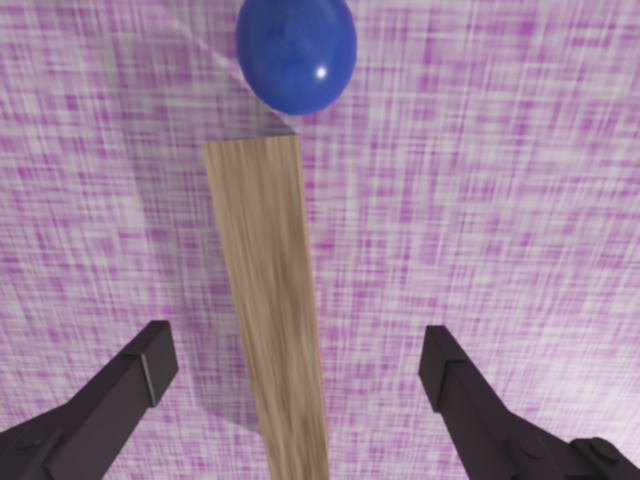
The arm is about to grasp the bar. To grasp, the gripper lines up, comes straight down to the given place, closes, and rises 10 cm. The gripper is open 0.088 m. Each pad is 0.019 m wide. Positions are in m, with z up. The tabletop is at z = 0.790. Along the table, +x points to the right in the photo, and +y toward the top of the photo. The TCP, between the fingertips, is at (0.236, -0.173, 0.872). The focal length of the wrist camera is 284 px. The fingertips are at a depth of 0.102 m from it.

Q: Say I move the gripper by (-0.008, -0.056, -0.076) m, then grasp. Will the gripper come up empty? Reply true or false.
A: false

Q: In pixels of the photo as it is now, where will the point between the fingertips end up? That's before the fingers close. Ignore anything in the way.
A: (297, 337)

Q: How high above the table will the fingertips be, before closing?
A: 0.007 m

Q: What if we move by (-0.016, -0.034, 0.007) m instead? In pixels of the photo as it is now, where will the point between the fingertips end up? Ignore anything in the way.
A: (255, 434)

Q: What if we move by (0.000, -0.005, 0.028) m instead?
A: (290, 435)

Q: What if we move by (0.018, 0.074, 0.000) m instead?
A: (356, 124)

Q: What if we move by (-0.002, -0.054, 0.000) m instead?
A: (295, 451)
